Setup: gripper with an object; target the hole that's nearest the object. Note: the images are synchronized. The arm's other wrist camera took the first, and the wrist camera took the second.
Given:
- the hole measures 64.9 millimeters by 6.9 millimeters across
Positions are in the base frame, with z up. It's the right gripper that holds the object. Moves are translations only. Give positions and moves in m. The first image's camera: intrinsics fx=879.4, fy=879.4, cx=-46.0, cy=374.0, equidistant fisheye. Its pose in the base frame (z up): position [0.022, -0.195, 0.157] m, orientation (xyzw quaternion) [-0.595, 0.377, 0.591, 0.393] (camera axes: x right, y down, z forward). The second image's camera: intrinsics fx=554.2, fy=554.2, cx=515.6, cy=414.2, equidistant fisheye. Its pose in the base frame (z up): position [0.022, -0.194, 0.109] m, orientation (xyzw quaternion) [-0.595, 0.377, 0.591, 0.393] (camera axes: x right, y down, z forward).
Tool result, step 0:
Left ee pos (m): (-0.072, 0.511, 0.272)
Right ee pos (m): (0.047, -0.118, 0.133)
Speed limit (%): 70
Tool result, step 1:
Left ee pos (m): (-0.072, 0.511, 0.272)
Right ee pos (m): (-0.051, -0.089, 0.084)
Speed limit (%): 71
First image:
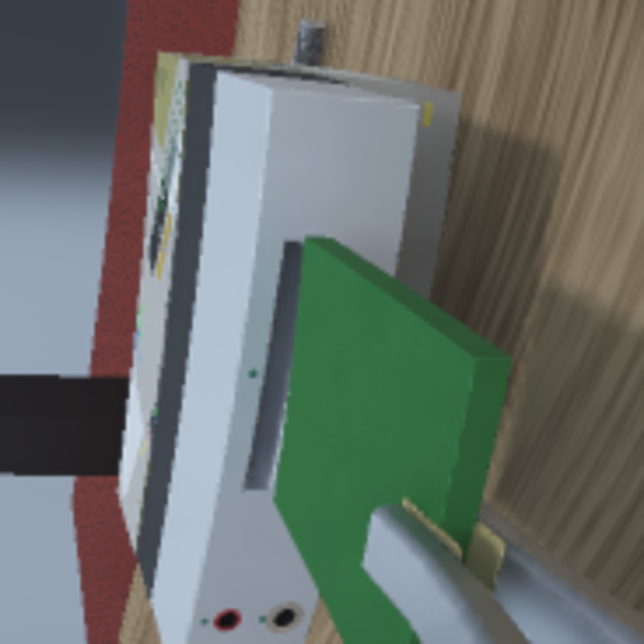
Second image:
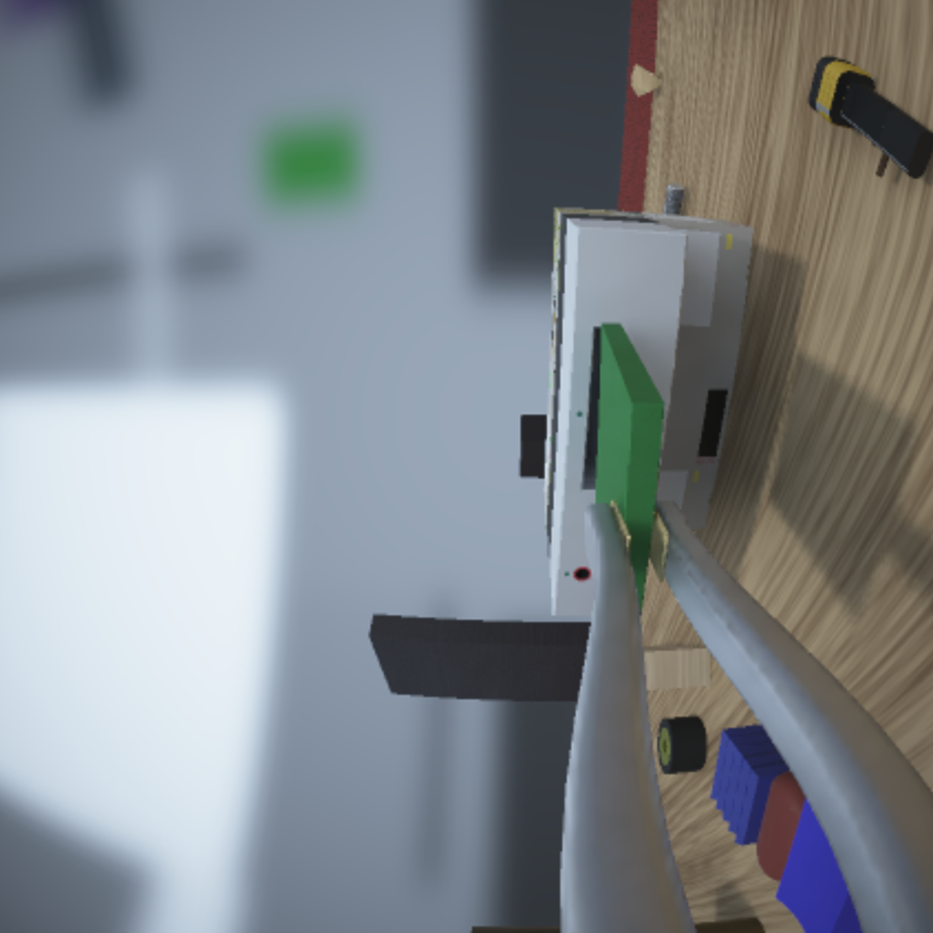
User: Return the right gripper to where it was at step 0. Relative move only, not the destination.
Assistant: (0.098, -0.029, 0.049)
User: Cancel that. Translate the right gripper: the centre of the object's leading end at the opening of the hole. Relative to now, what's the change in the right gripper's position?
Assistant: (-0.004, 0.010, 0.002)
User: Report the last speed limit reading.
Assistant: 71%
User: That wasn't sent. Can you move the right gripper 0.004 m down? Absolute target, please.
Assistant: (-0.051, -0.089, 0.080)
